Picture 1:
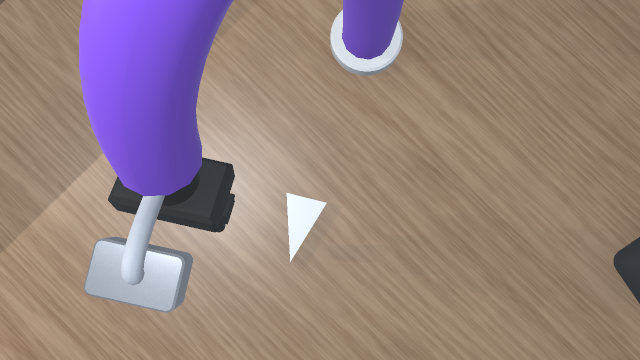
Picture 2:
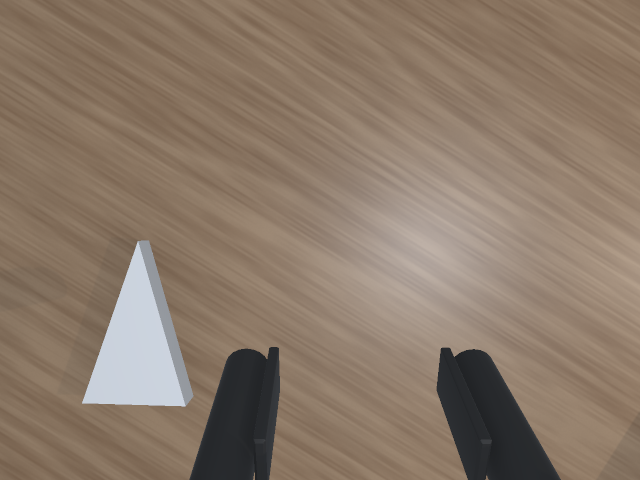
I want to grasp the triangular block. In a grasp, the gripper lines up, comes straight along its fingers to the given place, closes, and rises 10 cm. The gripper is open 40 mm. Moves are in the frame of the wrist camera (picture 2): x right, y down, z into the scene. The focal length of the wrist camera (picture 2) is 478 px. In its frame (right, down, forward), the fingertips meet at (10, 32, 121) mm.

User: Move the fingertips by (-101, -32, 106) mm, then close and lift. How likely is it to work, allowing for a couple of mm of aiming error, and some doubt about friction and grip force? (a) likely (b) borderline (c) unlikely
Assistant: c

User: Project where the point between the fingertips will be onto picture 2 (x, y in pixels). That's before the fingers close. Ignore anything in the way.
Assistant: (128, 241)
